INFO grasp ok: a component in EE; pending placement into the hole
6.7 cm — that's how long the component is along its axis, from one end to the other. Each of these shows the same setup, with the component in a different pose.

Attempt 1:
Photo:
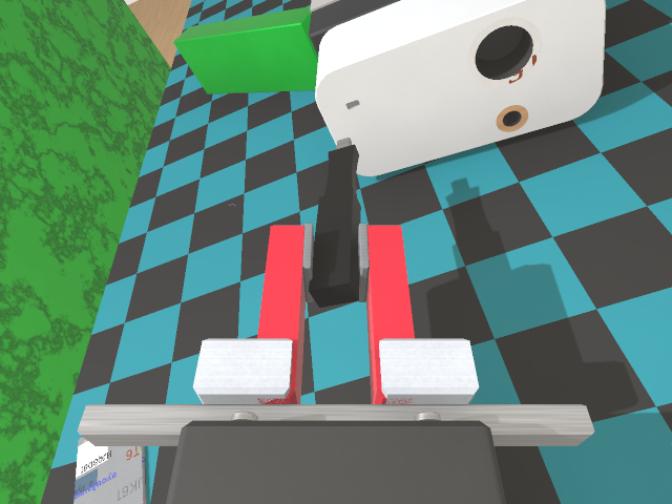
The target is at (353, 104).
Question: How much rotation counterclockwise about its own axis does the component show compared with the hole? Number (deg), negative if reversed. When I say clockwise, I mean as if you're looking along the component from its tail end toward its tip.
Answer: -1
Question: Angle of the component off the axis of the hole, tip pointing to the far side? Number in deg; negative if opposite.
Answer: +3
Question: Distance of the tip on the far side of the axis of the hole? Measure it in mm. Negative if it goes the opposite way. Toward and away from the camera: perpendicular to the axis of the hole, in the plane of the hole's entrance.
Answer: -0.5
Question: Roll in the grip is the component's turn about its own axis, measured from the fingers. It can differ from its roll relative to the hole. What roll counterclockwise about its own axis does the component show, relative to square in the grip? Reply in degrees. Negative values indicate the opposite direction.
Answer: +21
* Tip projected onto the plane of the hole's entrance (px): (344, 103)
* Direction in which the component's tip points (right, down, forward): [0.05, -0.73, 0.68]

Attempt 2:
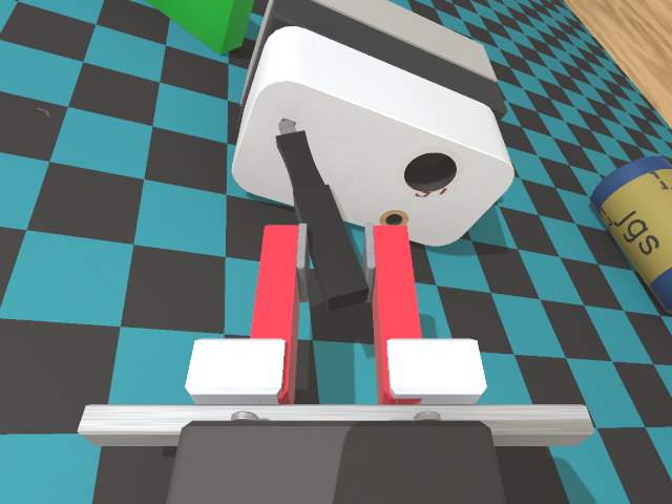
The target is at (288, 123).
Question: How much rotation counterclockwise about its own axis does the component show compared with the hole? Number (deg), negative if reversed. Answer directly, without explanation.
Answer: +23
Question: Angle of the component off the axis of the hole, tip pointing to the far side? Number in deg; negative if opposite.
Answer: -3
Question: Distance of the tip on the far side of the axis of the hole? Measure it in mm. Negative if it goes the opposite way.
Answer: -1.3
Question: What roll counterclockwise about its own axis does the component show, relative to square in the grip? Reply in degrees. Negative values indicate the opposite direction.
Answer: -1
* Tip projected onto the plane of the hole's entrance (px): (286, 119)
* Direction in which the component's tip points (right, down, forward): [-0.29, -0.81, 0.51]

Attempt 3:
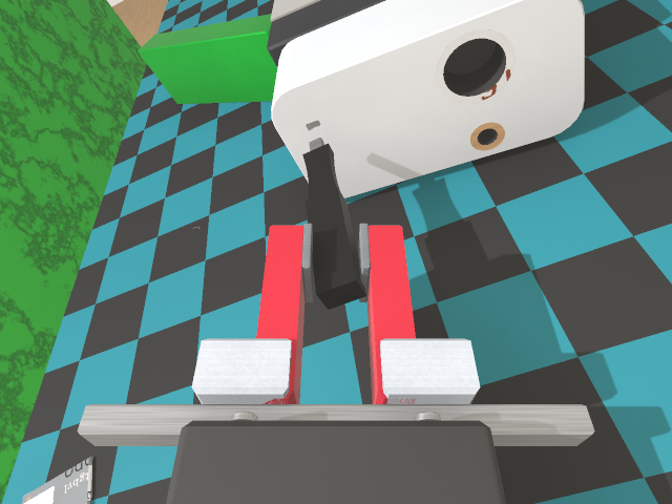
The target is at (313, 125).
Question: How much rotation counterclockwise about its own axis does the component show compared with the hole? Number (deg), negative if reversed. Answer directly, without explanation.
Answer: +1
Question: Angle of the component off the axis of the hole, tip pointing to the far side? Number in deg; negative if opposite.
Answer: +4
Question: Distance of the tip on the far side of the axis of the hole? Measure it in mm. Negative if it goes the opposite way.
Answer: +3.0
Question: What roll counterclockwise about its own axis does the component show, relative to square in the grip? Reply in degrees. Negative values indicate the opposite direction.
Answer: +23
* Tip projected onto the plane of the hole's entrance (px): (316, 133)
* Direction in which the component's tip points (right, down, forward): [-0.12, -0.72, 0.68]

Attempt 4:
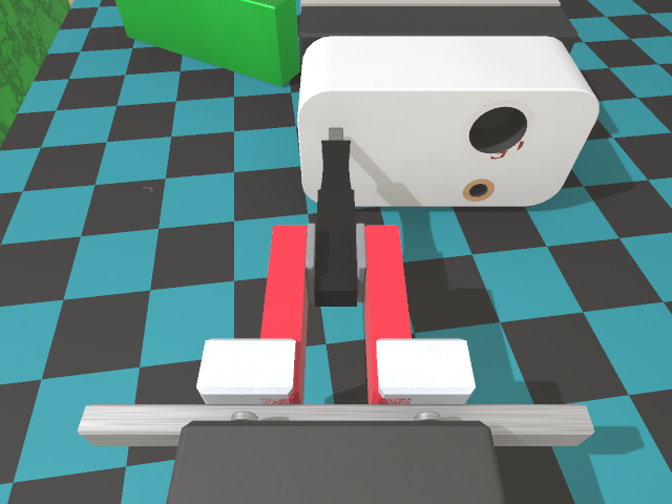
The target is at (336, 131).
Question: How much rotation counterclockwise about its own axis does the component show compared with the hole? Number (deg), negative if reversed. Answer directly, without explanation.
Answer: 0
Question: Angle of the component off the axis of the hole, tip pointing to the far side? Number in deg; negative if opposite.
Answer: 0
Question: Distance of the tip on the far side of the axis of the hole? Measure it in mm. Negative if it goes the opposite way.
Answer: 0.0
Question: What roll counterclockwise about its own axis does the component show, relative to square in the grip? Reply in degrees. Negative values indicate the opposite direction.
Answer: 0
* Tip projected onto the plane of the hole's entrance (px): (335, 131)
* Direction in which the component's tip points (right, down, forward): [0.00, -0.78, 0.63]

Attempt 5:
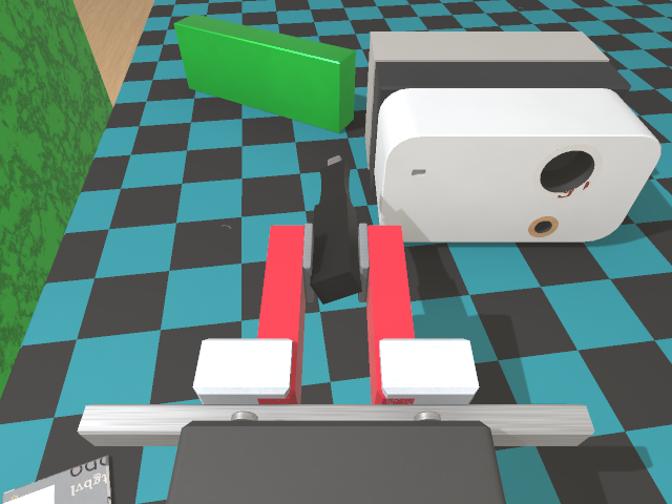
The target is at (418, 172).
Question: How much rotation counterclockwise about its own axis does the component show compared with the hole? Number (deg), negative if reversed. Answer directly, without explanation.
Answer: +24
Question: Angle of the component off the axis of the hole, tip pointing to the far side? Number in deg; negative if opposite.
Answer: +7
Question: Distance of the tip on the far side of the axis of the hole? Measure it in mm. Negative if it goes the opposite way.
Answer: -12.3
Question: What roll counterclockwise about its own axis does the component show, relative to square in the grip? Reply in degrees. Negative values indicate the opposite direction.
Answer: +24
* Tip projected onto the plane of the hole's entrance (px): (334, 155)
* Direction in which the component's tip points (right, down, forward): [-0.01, -0.62, 0.79]

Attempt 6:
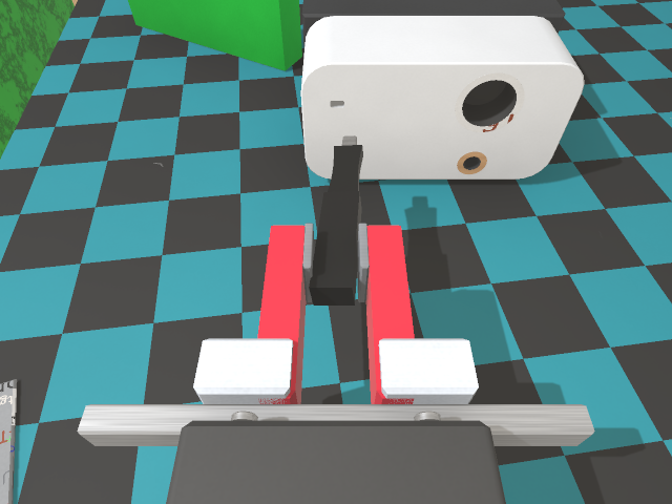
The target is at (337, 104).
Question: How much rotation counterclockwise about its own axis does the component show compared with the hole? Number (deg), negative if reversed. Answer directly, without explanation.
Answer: +7
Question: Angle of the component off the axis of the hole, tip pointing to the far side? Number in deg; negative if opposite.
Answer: +3
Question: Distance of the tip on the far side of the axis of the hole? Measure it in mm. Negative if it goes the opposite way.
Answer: +2.3
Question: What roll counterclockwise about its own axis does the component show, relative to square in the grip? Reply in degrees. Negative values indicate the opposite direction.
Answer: +7
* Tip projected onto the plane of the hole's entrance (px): (349, 109)
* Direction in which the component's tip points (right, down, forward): [0.09, -0.74, 0.66]

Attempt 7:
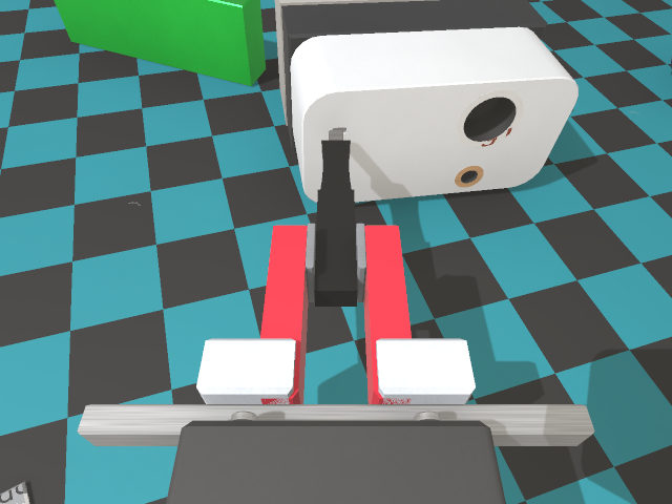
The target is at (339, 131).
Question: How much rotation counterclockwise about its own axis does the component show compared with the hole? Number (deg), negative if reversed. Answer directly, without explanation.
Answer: +2
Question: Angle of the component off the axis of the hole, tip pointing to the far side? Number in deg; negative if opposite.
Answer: +4
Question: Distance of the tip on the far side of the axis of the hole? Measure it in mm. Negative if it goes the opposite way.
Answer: -1.5
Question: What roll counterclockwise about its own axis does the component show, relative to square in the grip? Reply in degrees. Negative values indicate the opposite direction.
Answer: 0
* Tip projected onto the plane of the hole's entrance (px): (334, 128)
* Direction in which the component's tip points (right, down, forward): [0.00, -0.78, 0.63]

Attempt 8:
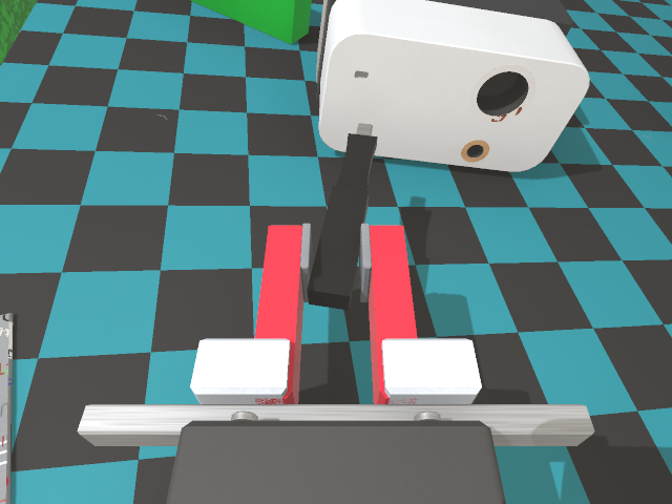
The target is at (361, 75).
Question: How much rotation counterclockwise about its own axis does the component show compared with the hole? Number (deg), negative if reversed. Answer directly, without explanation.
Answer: +8
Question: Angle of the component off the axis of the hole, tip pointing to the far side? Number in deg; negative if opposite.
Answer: -3
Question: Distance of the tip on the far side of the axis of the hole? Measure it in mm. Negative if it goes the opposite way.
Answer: +1.3
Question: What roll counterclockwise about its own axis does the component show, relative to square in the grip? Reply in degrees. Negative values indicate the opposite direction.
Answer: 0
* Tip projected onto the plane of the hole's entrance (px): (362, 78)
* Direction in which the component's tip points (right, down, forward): [0.17, -0.80, 0.57]
